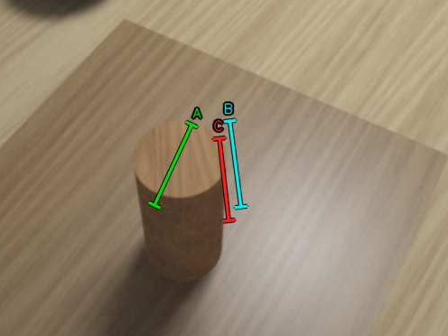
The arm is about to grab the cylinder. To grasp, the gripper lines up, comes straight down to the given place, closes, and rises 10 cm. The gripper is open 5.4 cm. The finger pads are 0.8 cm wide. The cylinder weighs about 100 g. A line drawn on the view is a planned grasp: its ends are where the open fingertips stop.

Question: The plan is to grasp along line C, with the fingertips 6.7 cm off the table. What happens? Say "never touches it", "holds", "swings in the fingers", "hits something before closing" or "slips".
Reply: slips
